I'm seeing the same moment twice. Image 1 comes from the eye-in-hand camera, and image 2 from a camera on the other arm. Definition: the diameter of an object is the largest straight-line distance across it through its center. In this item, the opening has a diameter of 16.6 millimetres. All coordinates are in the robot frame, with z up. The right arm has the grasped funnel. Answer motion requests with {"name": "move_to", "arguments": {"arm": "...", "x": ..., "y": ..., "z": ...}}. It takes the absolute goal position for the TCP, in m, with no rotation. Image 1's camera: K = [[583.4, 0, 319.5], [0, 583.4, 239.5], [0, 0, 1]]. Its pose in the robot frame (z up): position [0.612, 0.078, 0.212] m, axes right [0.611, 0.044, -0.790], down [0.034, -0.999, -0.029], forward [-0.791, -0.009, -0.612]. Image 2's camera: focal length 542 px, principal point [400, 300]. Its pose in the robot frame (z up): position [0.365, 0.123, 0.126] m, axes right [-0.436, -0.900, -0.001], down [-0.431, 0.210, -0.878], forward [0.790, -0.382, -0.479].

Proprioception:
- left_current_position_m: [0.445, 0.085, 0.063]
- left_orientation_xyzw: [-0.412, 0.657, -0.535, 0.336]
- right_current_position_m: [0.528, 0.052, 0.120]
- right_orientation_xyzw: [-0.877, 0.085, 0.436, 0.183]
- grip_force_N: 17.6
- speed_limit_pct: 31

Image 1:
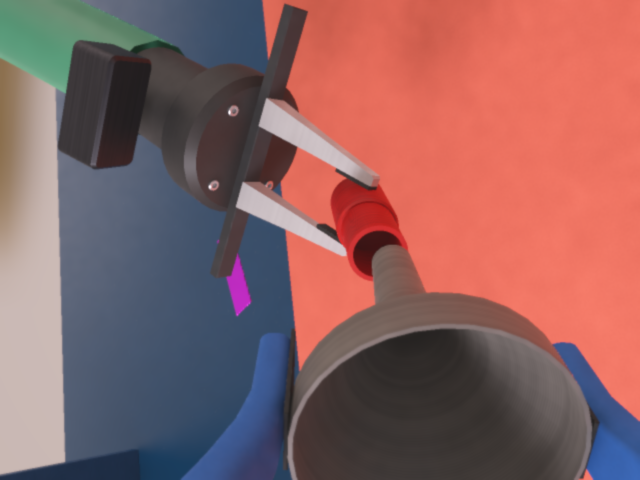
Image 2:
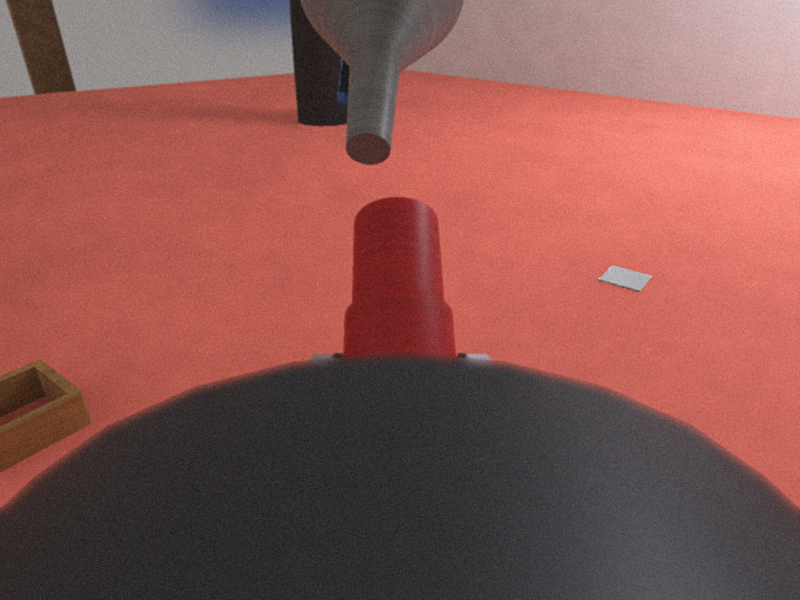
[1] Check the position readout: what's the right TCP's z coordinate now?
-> 0.120
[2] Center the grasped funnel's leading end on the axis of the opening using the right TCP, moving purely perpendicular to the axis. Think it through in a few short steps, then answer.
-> Now at [0.528, 0.052, 0.120]
Move by [-0.002, -0.006, -0.002]
x: 0.528 - 0.002 = 0.526
y: 0.052 - 0.006 = 0.046
z: 0.120 - 0.002 = 0.118
Answer: {"name": "move_to", "arguments": {"arm": "right", "x": 0.526, "y": 0.046, "z": 0.118}}
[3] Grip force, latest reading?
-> 17.6 N
